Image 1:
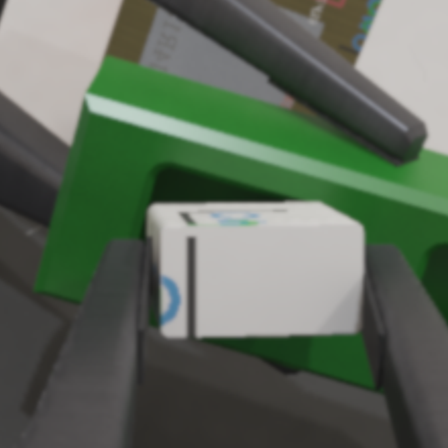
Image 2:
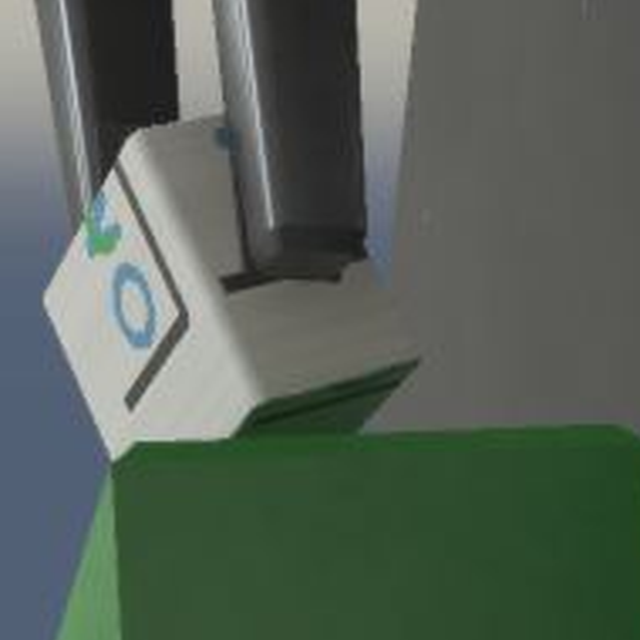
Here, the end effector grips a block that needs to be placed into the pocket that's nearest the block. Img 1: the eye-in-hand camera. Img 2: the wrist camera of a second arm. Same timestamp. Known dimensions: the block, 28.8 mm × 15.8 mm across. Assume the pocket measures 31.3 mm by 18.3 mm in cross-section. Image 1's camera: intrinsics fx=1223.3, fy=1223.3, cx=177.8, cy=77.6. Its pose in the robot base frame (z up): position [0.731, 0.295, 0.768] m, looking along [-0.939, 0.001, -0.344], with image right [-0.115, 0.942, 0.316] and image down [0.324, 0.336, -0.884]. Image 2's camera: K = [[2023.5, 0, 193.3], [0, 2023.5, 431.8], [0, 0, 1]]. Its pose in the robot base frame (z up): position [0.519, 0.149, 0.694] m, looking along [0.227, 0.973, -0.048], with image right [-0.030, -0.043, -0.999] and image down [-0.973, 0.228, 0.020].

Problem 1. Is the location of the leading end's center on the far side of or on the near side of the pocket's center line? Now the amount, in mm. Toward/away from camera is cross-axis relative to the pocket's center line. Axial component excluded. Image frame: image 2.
0 mm

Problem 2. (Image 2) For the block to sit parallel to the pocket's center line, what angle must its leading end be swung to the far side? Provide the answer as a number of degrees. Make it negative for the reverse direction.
+3.7

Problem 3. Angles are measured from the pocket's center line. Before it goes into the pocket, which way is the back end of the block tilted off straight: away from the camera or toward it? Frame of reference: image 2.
The back end is tilted 3.7° away from the camera.

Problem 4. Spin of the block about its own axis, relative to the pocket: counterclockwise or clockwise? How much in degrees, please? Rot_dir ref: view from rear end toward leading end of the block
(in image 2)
15.3° counterclockwise

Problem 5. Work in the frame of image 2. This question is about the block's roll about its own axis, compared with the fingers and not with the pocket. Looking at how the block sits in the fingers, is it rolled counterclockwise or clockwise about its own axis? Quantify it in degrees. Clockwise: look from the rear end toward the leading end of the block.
1.1° counterclockwise

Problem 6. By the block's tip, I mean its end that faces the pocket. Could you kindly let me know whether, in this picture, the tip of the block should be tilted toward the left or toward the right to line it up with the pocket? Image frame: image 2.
The tip should be tilted toward the left.

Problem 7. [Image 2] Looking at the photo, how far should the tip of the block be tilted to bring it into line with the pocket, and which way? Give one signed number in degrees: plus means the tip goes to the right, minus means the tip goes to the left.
-19.7°
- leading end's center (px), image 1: (237, 252)
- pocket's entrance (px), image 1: (235, 242)
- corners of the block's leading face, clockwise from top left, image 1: (147, 204), (325, 202), (325, 299), (147, 303)
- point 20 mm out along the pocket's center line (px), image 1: (227, 299)
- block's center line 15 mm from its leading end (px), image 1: (251, 268)
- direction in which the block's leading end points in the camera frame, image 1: [-0.10, -0.01, 1.00]
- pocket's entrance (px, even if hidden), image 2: (291, 513)
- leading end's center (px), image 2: (278, 456)
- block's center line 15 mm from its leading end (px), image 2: (207, 302)
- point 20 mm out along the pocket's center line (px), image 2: (274, 281)
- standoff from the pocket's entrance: 5 mm
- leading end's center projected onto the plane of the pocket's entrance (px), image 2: (282, 514)
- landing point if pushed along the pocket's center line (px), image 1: (238, 239)

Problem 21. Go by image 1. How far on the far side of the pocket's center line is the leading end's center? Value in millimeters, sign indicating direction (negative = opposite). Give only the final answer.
-1

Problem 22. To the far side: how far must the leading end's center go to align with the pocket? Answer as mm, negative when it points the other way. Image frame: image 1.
+1
